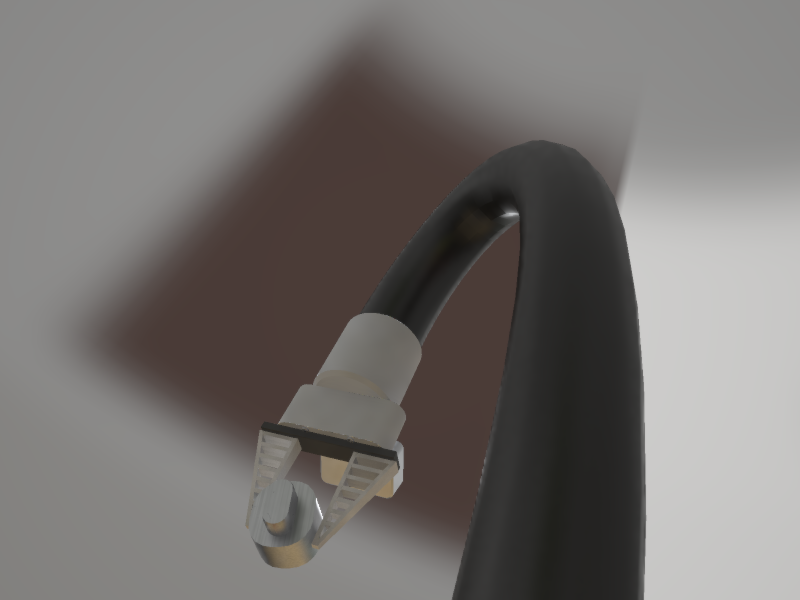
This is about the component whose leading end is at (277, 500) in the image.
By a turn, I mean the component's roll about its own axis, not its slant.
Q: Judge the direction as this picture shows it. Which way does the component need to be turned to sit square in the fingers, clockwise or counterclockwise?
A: clockwise
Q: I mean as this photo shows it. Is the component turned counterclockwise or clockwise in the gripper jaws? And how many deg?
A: counterclockwise, 17°
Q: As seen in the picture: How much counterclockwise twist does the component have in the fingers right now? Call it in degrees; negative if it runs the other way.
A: +17
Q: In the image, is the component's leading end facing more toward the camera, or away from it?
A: toward
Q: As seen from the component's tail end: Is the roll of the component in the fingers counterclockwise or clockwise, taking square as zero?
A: clockwise
